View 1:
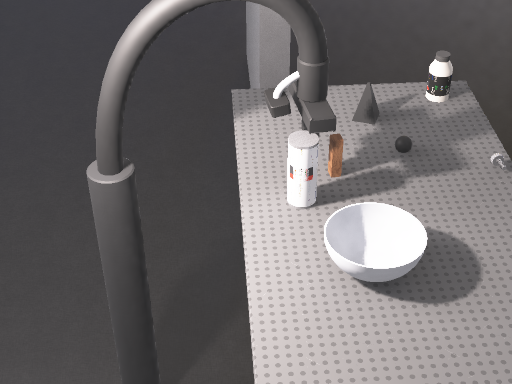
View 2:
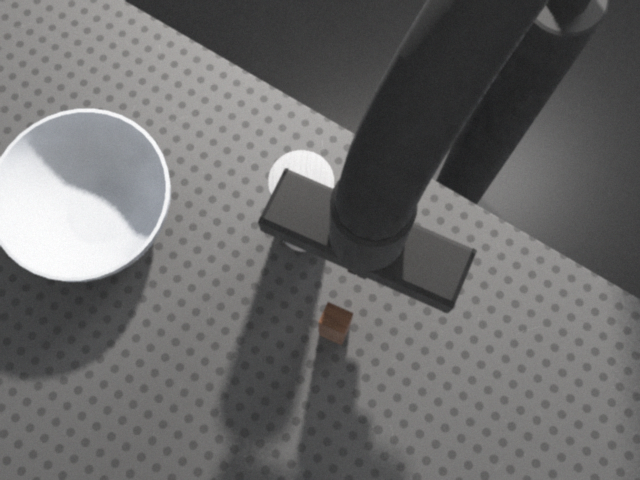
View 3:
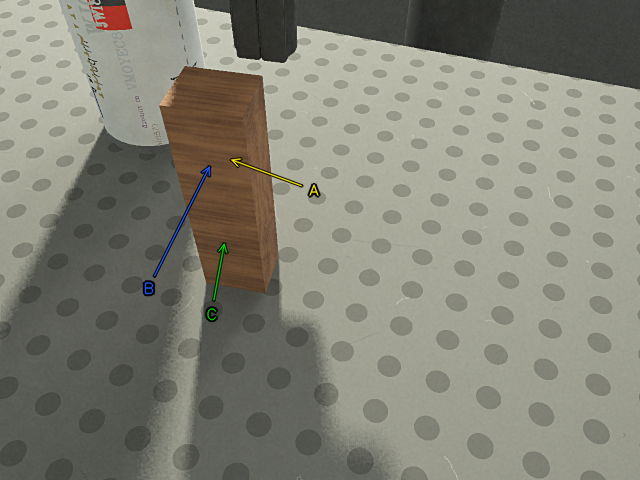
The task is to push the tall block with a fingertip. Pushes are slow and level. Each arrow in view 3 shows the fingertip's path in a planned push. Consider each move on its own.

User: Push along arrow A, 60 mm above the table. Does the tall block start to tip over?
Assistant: Yes

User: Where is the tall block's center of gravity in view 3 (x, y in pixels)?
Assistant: (230, 194)

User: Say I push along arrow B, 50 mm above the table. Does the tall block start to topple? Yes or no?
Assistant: Yes
